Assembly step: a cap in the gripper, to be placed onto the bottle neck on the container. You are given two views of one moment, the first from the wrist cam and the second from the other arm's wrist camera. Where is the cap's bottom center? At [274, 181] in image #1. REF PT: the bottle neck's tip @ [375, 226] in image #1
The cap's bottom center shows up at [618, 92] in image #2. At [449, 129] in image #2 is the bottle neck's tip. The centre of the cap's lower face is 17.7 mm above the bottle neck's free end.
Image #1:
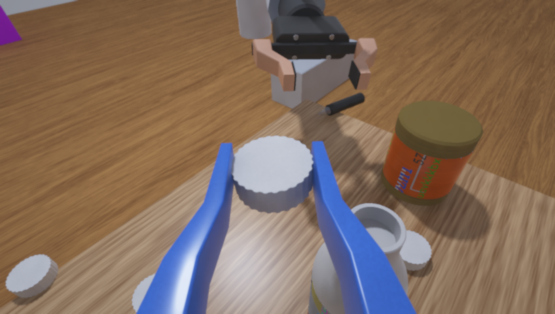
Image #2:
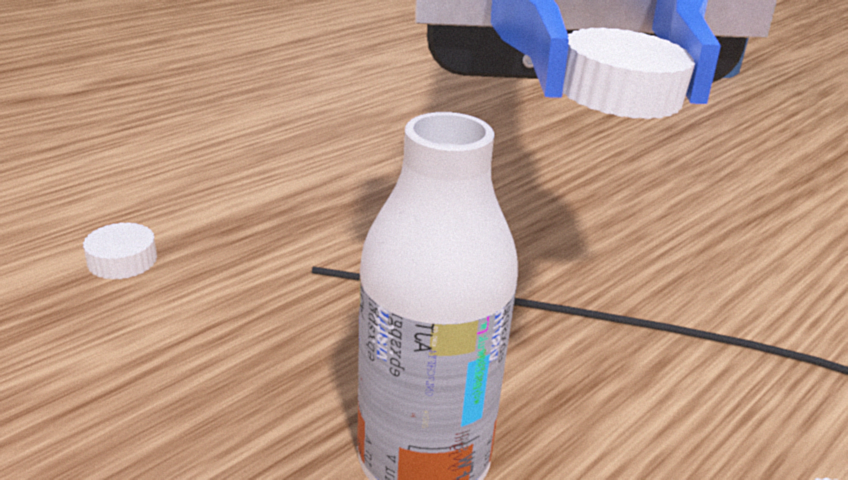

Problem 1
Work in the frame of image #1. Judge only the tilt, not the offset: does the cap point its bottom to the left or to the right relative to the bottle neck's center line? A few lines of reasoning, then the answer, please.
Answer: Bottom at [274, 181]
10 mm back along its center line: [271, 163]
If it were straight, that would be at [273, 163]
The difference has a component of 1.3 px to the left
At about 2.65 px/mm, that's 1.3 / 2.65 = 0.5 mm
Its top leans asin(0.5 / 10) = 3° that way, so its bottom points to the right
Answer: Right
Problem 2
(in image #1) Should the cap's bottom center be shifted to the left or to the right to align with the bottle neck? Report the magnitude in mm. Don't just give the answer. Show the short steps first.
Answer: Bottom at [274, 181], bottle neck at [375, 226]
Gap along the axis ≈ 17.7 mm
Pushed straight on, it lands at [275, 209]
Its miss has a component of 101.0 px to the left
Scale that way ≈ 2.42 px/mm
Offset = 101.0 / 2.42 = 41.7 mm
Answer: Right, 41.7 mm
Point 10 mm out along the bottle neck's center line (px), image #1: [380, 211]
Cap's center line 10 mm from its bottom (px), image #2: [628, 53]
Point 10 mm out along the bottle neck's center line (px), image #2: [452, 94]
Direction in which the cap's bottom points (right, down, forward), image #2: [-0.10, 0.84, 0.53]
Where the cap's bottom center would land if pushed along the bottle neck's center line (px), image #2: [606, 157]
